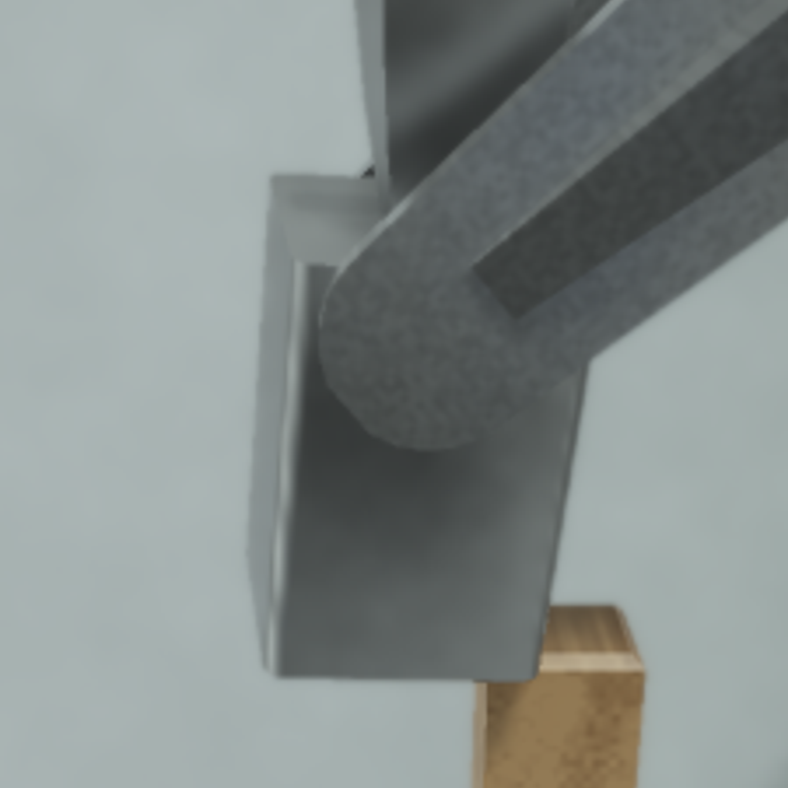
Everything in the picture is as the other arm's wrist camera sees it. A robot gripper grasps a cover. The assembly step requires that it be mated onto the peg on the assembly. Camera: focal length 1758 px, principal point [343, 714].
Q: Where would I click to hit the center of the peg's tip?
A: [559, 627]

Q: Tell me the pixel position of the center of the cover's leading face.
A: [385, 614]

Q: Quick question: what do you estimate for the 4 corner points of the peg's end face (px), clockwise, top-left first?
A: [491, 603], [613, 603], [631, 653], [501, 653]

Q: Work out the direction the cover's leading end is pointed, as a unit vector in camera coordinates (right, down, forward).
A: [-0.08, 0.84, 0.53]

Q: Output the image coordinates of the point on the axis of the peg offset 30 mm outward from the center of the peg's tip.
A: [593, 41]

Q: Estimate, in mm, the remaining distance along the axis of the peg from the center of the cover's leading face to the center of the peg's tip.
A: 1 mm

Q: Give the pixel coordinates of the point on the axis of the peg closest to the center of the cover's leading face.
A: [560, 604]

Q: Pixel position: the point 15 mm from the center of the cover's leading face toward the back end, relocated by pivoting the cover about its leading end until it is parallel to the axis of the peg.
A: [388, 336]

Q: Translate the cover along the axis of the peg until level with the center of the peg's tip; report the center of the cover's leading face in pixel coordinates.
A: [385, 637]

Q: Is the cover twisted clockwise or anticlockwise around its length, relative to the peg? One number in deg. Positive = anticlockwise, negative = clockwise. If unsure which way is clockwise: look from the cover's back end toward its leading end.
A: 7

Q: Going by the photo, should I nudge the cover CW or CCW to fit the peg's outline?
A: Nudge it 7° CW.

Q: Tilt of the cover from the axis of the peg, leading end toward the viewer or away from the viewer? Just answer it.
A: Away

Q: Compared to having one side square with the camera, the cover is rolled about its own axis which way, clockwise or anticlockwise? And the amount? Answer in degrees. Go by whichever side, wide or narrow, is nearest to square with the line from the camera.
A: Anticlockwise, 11°

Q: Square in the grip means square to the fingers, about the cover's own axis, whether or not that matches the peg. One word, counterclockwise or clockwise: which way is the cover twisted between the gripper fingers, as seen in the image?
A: counterclockwise

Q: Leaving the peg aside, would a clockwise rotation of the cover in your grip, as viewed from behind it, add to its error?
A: No

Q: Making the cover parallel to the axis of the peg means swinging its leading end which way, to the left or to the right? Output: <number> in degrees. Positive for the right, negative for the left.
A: 5

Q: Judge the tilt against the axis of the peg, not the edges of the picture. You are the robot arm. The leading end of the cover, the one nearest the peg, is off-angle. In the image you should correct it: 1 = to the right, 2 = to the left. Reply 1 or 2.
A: 1

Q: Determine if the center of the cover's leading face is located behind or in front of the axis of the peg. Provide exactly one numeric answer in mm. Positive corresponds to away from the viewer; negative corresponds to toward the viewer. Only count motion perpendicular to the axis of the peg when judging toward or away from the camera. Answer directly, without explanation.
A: -2

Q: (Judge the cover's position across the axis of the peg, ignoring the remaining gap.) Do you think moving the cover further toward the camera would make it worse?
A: Yes
